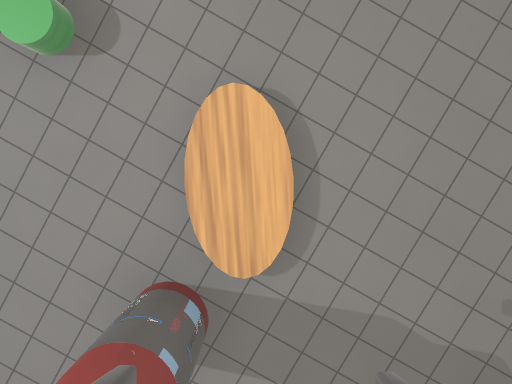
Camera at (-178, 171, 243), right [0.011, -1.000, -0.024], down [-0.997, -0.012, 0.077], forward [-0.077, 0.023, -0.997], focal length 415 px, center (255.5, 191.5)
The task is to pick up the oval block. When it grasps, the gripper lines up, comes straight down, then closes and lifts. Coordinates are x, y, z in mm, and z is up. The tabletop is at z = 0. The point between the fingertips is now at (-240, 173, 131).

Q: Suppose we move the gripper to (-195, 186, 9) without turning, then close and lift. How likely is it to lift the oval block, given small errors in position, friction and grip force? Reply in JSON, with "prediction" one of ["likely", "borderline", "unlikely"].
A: {"prediction": "likely"}

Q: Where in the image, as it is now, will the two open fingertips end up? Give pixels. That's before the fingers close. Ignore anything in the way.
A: (180, 188) and (298, 190)

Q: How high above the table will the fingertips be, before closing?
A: 9 mm
